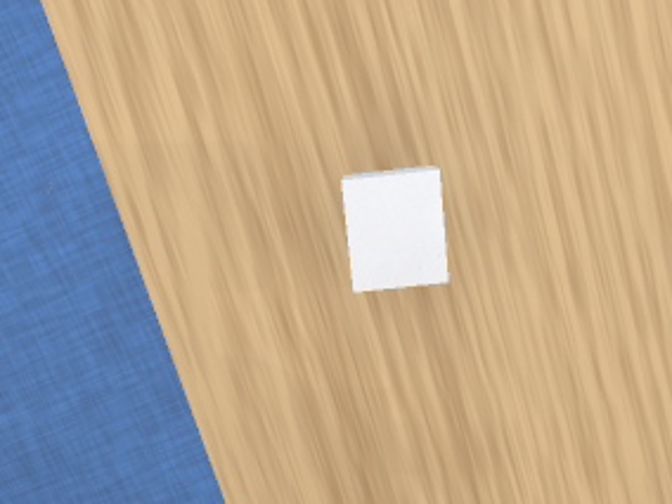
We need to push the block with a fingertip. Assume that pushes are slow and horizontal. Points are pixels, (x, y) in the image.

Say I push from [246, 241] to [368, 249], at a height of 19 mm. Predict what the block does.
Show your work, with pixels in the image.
In the image, it goes mostly right.
The center of mass is at [394, 226].
The push's line passes below the center of mass.
Pushing right, below the center of mass, turns it counterclockwise.
Answer: It slides, and turns counterclockwise by about 15° (seen from above).
